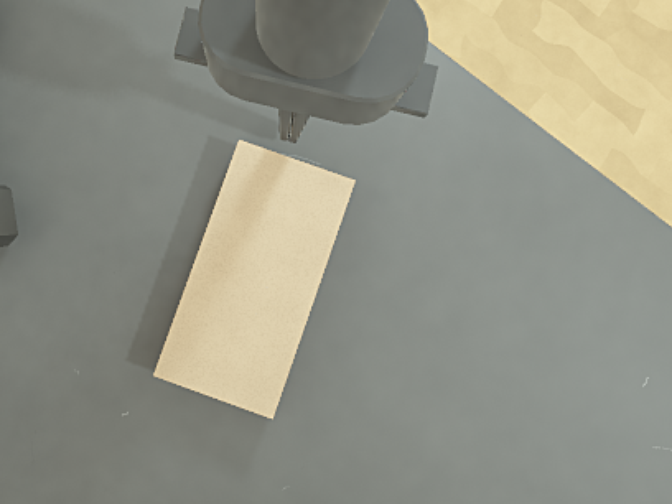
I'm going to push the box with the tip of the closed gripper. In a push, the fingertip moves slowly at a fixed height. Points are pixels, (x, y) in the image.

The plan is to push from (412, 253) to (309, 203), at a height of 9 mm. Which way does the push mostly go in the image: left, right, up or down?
left

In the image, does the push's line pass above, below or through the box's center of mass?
Above it

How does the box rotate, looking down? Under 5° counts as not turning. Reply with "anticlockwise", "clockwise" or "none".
anticlockwise
